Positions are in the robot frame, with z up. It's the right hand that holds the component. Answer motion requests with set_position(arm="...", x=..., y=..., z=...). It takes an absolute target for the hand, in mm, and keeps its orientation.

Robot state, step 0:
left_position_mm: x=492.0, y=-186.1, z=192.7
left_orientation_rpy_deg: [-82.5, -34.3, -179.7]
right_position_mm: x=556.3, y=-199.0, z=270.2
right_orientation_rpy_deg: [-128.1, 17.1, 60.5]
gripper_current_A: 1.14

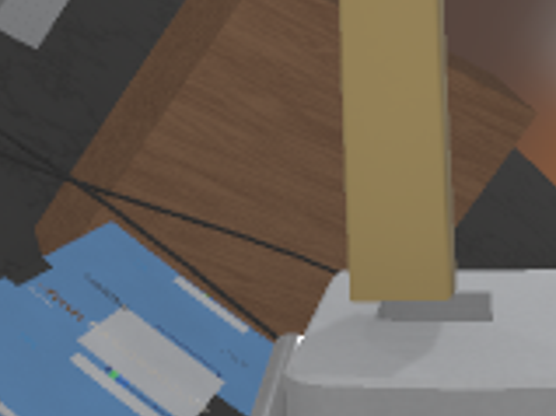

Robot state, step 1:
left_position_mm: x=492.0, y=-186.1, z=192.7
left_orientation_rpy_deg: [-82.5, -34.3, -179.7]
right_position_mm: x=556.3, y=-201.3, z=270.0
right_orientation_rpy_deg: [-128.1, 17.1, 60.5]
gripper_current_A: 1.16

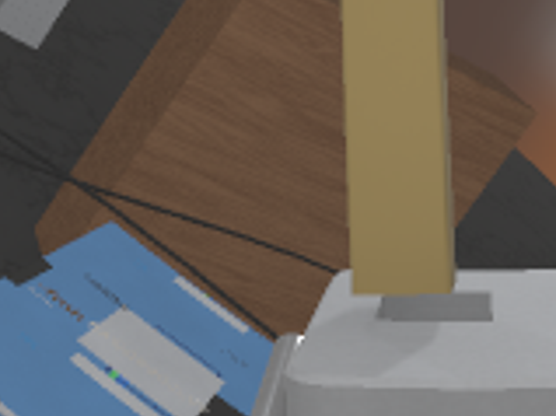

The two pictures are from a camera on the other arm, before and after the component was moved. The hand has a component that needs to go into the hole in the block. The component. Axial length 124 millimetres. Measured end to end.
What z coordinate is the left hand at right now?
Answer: 192.7 mm
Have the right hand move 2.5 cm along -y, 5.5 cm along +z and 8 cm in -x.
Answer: set_position(arm="right", x=476.3, y=-226.3, z=325.0)
